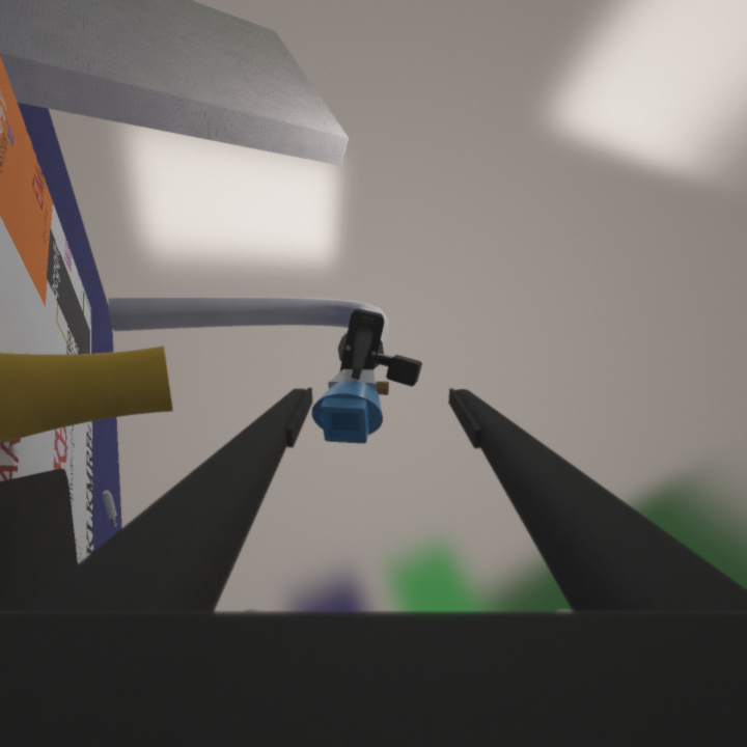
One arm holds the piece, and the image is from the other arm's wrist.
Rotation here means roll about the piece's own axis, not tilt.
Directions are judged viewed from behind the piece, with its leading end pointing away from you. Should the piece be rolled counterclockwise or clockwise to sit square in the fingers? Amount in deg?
counterclockwise, 13°
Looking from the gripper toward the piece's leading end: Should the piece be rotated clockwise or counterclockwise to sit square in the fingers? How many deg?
counterclockwise, 13°
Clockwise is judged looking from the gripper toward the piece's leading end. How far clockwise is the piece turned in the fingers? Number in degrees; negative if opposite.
13
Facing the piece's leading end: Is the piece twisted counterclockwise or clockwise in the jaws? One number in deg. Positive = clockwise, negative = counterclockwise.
-13
